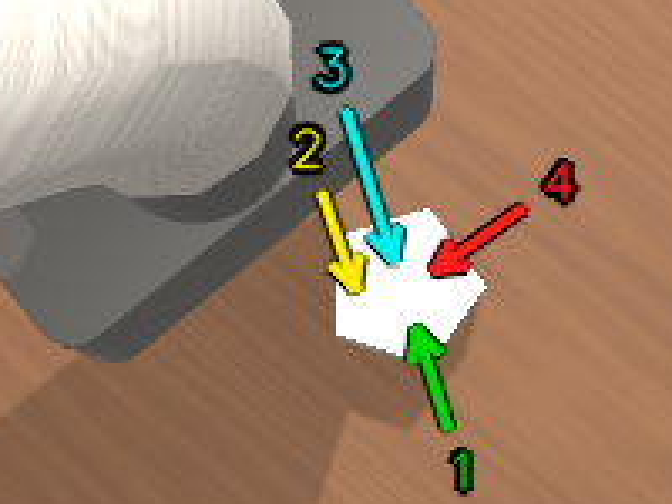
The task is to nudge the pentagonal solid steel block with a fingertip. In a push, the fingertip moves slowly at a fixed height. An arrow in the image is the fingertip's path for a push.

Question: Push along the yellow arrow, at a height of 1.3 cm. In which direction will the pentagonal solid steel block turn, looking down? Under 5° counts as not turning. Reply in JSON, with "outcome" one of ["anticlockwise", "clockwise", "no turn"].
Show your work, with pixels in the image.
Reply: The push goes from [322, 194] to [354, 287].
In the image, it goes mostly down.
The center of mass is at [403, 289].
The push's line passes left of the center of mass.
Pushing down, left of the center of mass, turns it counterclockwise.
Answer: {"outcome": "anticlockwise"}
